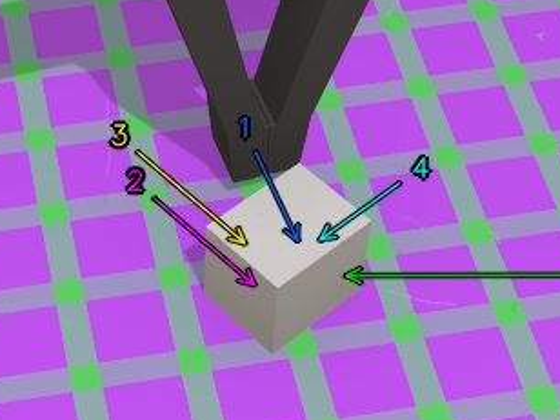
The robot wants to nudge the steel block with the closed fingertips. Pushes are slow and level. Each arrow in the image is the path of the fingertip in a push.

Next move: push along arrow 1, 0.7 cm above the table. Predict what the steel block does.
It slides, and turns clockwise by about 25° (seen from above).
